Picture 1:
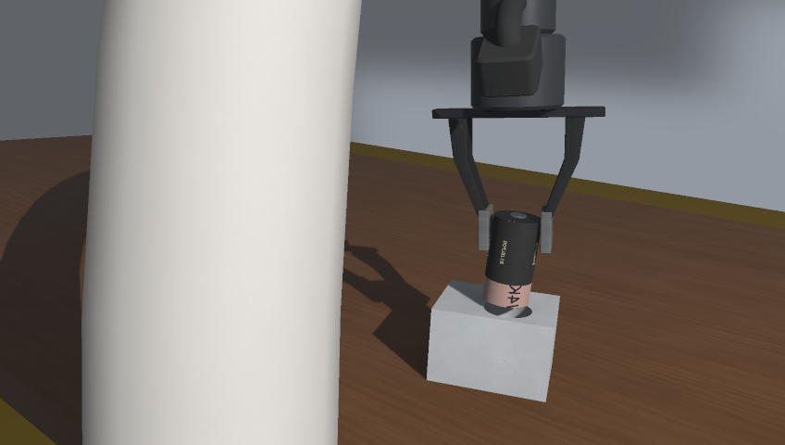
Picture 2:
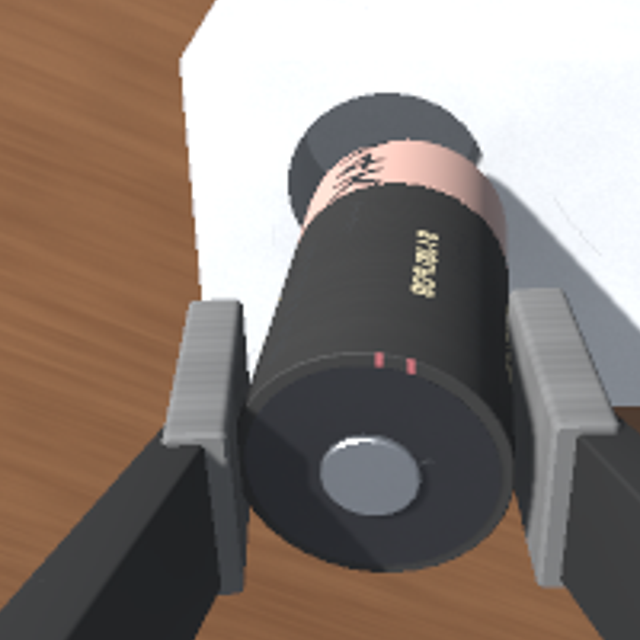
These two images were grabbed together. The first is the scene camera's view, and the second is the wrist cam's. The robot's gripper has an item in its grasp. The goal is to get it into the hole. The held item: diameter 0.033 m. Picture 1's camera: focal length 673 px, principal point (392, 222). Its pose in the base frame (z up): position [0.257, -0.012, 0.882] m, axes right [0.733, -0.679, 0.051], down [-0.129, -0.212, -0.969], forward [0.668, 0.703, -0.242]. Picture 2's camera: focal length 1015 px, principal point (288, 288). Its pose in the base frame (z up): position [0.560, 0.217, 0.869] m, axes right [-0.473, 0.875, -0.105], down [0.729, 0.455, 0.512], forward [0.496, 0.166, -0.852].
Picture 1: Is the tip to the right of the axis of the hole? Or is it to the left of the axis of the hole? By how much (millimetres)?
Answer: Left, 3 mm
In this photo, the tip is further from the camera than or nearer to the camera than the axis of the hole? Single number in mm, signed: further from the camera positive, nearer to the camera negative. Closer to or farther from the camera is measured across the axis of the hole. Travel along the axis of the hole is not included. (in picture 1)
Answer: 6
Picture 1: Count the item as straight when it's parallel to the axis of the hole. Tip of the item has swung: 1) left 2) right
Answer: 1
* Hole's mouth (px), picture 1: (507, 309)
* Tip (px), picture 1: (504, 299)
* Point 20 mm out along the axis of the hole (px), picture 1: (510, 281)
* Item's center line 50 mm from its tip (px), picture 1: (515, 231)
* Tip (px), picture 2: (405, 231)
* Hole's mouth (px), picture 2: (386, 187)
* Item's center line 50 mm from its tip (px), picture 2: (378, 414)
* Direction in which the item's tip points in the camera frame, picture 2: [0.17, -0.50, 0.85]
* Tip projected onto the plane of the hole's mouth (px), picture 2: (405, 218)
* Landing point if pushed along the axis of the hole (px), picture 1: (504, 305)
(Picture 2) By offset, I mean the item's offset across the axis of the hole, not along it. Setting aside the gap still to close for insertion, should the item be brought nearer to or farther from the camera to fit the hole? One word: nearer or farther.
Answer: nearer
